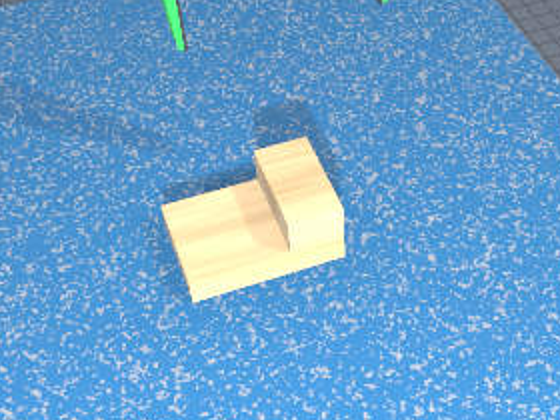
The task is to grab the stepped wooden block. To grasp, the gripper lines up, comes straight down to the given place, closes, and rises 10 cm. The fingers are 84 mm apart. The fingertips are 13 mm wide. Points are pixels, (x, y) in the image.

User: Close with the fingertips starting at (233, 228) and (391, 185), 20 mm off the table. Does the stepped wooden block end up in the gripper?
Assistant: Yes.
